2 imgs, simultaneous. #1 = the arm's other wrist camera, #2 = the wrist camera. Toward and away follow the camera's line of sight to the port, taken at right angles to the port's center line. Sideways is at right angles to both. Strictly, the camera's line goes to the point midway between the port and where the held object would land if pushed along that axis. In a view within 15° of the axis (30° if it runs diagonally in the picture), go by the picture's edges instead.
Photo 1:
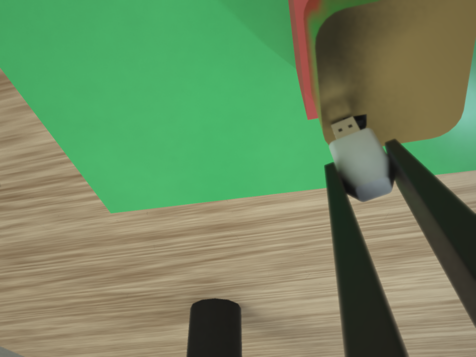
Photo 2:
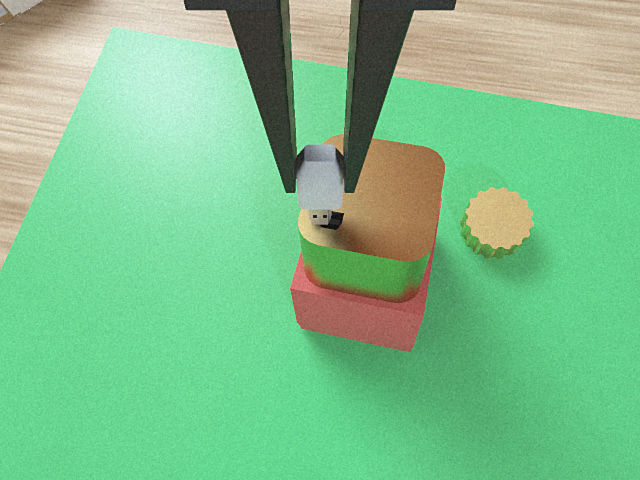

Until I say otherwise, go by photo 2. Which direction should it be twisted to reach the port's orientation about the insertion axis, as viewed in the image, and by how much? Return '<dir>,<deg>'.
clockwise,14

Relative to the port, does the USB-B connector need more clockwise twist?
Yes.

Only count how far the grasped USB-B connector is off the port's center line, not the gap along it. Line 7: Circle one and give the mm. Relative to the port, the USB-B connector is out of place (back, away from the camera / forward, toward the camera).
Back, away from the camera, 1.1 mm

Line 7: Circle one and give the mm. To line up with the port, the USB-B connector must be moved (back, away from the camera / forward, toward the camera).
Forward, toward the camera, 1.1 mm

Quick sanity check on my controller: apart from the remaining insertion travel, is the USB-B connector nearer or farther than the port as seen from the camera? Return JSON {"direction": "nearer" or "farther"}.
{"direction": "farther"}

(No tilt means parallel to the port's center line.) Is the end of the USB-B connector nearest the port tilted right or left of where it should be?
left

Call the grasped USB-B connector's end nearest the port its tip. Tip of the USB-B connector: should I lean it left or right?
Right.

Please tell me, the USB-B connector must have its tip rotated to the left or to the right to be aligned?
To the right.

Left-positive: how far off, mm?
3.8 mm
